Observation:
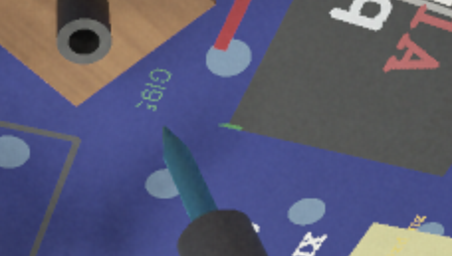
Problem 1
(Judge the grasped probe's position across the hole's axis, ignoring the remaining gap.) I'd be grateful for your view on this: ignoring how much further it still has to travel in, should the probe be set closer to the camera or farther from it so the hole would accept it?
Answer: closer
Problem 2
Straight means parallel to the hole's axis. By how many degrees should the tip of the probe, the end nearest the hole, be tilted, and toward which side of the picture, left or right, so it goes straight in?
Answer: 12° to the right
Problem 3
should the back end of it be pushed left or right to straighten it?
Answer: left
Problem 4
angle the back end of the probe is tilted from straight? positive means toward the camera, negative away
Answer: -2°
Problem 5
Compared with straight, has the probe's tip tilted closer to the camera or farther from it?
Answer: Closer to the camera.
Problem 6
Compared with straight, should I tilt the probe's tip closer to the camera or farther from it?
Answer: Farther from the camera.
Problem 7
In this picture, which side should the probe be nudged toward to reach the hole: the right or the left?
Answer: It should be nudged toward the left.
